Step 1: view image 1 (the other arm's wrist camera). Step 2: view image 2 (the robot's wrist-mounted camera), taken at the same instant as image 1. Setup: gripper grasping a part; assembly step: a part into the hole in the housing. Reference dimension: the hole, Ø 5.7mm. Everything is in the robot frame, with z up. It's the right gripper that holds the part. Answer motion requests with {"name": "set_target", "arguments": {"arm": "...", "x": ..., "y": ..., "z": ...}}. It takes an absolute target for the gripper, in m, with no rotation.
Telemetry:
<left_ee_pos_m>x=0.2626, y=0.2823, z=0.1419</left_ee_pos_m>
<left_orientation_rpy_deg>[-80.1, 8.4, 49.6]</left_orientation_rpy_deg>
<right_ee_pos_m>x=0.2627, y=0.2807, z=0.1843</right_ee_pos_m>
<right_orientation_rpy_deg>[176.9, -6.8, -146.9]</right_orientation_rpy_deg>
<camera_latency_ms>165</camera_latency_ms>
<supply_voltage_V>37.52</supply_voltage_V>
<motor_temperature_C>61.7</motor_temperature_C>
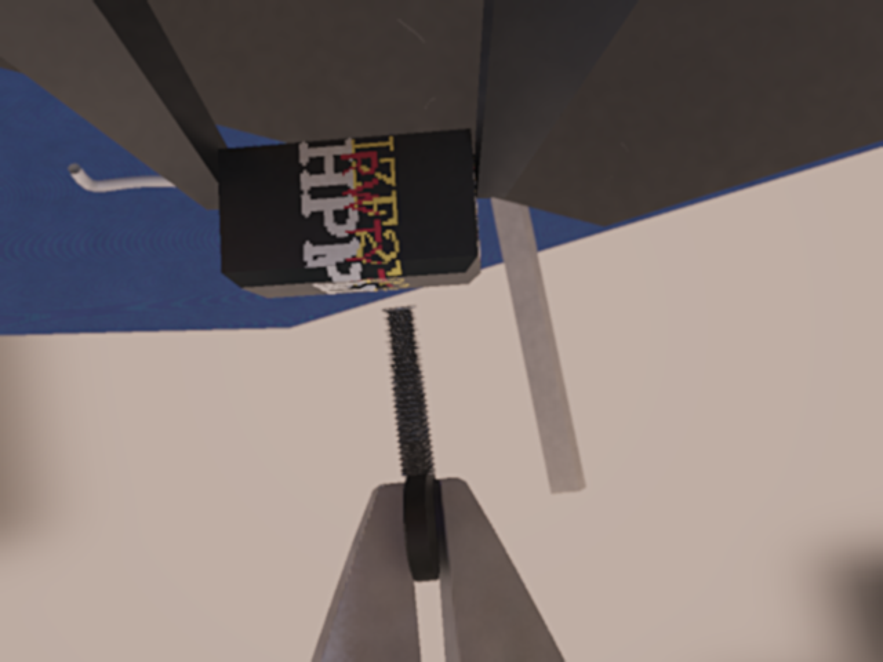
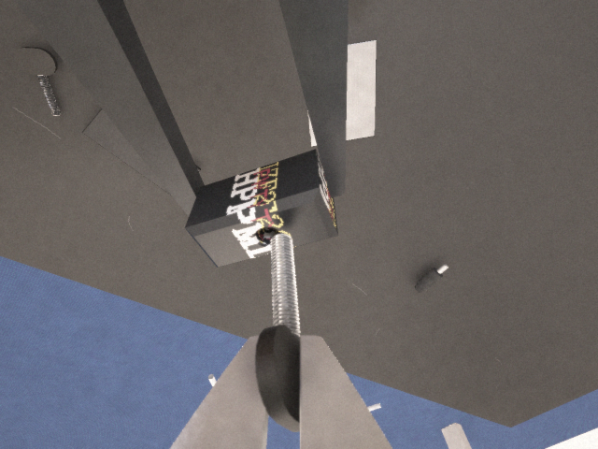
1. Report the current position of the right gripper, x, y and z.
x=0.2627, y=0.2807, z=0.1843
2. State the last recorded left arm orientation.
[-80.1, 8.4, 49.6]
